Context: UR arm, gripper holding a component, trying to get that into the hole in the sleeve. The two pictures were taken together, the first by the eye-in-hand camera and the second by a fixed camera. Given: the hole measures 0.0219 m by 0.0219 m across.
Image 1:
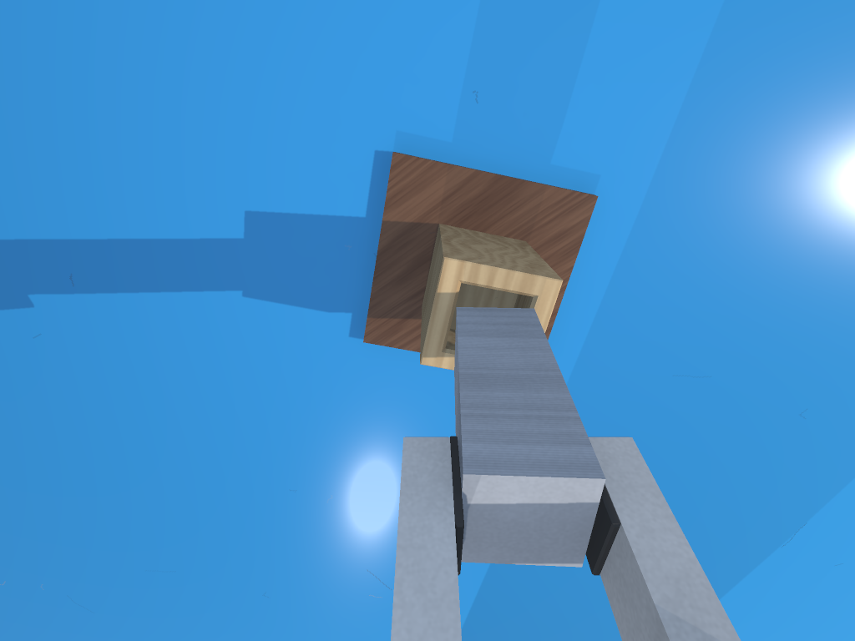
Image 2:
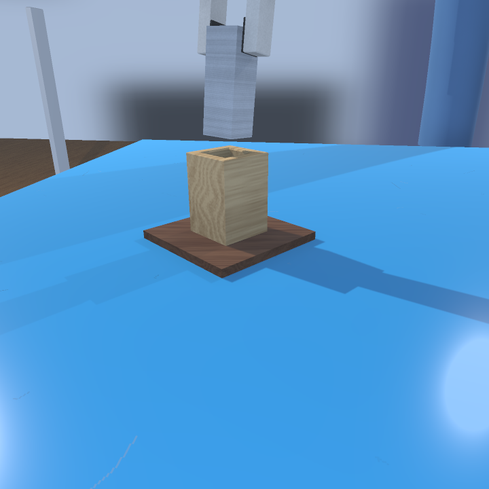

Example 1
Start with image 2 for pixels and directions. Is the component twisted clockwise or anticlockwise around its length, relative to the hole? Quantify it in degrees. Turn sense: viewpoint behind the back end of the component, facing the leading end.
11° anticlockwise
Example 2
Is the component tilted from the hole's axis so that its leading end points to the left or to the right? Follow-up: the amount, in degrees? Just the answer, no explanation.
4° left
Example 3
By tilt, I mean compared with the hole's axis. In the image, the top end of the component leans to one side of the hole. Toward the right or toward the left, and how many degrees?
Toward the right, 4°
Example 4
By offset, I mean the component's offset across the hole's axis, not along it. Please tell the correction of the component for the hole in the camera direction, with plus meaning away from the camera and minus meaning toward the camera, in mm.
-0.6 mm
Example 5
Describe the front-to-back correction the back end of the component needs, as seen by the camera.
Leaning toward the camera
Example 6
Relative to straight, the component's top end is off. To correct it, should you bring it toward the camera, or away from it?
toward
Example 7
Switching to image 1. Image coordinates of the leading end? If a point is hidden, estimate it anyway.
(492, 341)
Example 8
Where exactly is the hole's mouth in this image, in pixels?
(488, 324)
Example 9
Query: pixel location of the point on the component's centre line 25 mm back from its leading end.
(502, 396)
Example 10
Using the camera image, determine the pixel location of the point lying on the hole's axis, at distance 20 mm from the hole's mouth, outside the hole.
(498, 356)
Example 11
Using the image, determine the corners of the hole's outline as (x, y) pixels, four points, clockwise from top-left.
(461, 284), (534, 298), (513, 362), (445, 349)
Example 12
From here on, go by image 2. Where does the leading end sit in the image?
(227, 135)
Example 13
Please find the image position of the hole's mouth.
(227, 152)
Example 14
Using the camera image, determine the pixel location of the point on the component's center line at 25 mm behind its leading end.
(230, 91)
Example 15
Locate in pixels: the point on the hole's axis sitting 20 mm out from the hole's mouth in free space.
(226, 118)
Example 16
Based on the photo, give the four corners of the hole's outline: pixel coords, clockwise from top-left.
(201, 152), (228, 147), (252, 152), (225, 157)
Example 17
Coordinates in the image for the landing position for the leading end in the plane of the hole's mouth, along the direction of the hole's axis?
(228, 152)
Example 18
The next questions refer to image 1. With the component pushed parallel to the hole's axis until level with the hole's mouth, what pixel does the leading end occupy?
(488, 327)
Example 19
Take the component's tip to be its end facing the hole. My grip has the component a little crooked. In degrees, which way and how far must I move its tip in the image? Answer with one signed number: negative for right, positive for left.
4°
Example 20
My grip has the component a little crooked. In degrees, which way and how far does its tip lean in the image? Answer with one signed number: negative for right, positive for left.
-4°
